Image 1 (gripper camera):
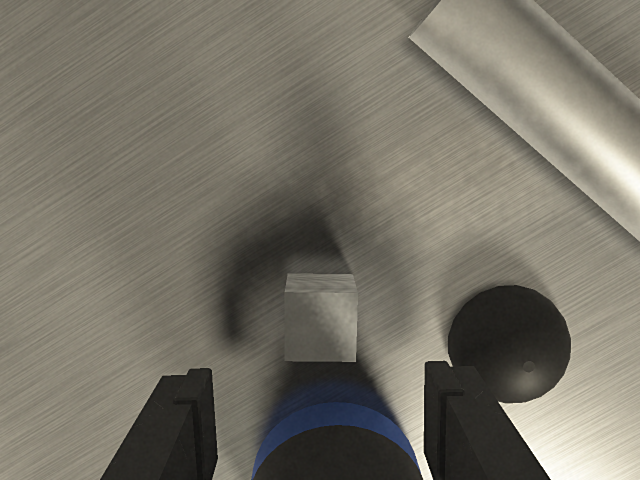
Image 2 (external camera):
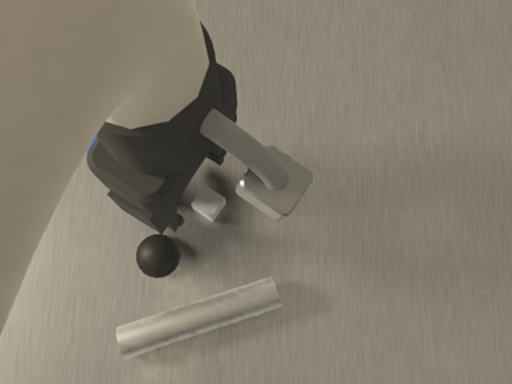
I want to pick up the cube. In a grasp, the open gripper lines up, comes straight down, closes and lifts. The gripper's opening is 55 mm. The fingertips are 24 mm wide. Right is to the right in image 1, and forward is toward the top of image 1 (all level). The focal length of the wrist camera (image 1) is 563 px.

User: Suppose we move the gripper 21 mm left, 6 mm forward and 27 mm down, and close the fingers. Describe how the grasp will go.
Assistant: A finger hits the cube on the way in.

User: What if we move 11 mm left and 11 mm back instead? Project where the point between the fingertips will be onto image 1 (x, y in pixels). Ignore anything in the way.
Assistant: [278, 450]

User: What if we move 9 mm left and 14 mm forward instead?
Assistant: [283, 363]

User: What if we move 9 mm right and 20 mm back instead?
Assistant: [353, 478]
